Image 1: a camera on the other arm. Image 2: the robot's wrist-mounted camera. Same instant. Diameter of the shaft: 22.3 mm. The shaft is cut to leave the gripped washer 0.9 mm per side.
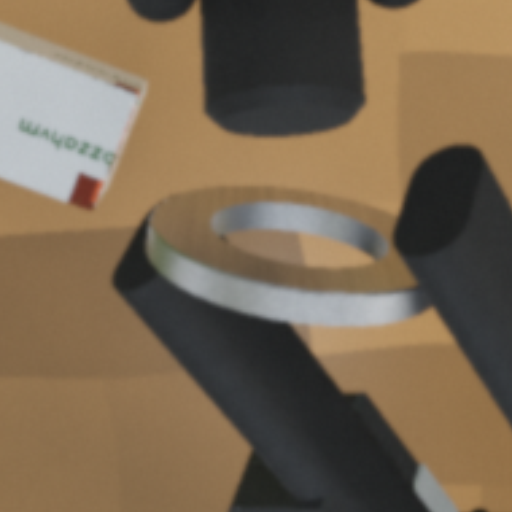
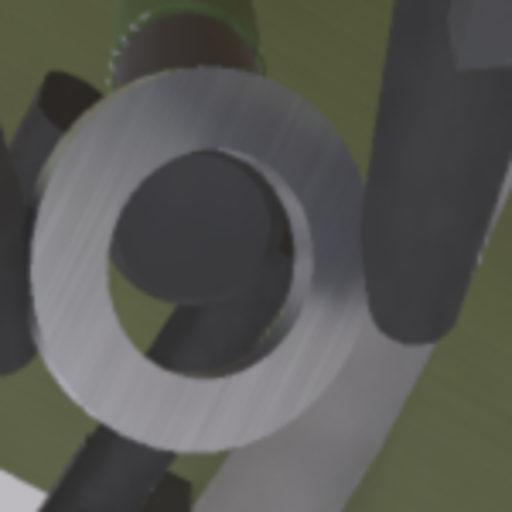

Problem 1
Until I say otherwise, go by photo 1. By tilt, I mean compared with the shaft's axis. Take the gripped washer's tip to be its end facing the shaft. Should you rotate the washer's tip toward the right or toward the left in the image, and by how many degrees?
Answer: Toward the left, 12°
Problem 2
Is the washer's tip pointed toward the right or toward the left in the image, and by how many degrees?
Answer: Toward the right, 12°
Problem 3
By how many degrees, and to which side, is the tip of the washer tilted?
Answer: 12° to the right
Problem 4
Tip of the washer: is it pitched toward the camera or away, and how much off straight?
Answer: Toward, 27°
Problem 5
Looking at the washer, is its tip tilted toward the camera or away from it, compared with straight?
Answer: toward
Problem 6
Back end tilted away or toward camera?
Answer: away
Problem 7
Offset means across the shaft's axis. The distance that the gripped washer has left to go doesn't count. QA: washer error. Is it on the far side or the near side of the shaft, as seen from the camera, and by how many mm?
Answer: Far side, 2 mm
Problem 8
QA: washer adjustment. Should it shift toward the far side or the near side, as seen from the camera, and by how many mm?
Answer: Near side, 2 mm
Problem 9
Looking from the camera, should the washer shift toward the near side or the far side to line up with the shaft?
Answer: Near side
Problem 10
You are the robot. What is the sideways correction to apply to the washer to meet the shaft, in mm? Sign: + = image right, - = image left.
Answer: -1 mm
